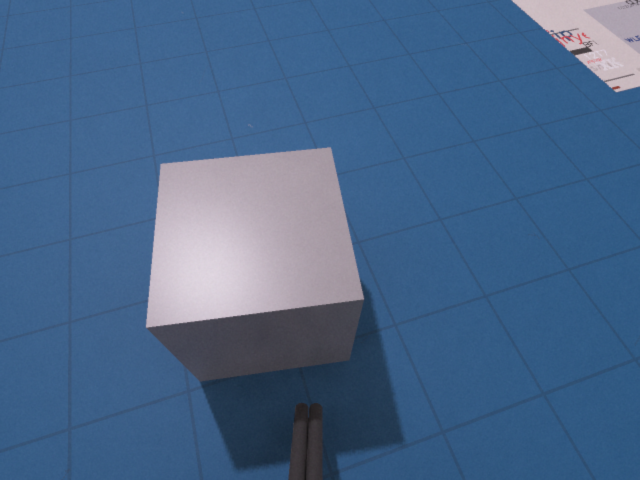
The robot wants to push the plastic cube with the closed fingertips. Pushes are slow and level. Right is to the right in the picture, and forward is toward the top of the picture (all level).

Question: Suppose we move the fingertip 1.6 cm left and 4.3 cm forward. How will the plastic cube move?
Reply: It slides along with almost no turn.

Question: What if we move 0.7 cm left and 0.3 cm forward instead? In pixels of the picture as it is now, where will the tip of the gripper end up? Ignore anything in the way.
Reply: (290, 409)
